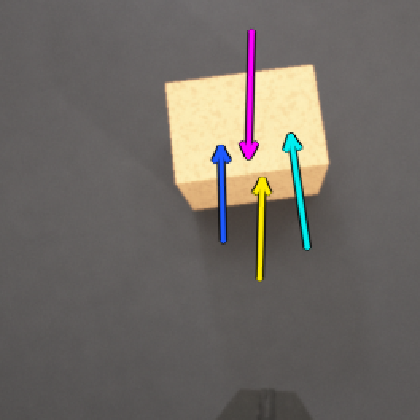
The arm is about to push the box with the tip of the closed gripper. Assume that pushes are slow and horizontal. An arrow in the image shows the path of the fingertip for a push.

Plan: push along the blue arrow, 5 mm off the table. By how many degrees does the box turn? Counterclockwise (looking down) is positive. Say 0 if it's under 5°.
-42
